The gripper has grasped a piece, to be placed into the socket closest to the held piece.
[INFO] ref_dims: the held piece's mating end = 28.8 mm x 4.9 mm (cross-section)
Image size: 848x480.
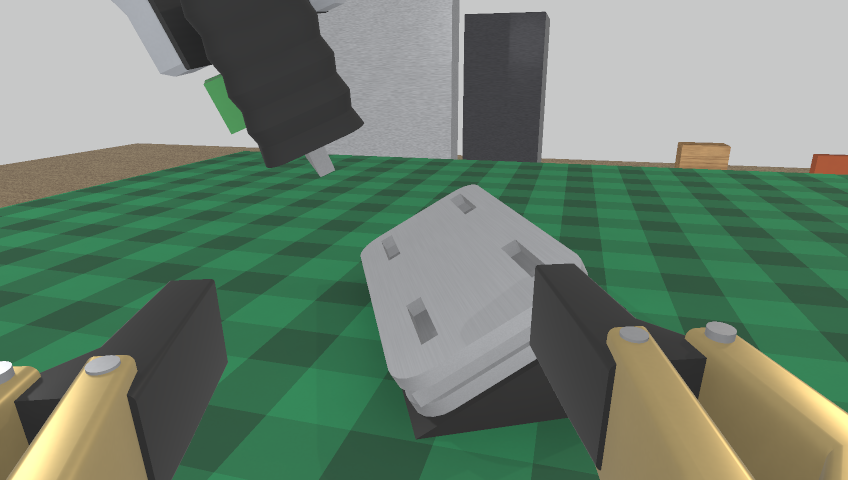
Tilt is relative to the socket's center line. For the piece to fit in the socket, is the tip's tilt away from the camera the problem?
Yes
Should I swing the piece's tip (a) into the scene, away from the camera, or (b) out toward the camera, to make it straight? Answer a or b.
b
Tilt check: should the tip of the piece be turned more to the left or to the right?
right
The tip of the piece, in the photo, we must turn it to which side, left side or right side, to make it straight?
right
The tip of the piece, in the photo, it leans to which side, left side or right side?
left
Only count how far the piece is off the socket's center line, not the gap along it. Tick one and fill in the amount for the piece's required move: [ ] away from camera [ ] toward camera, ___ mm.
Toward camera, 7.5 mm
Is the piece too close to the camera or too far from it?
Too far
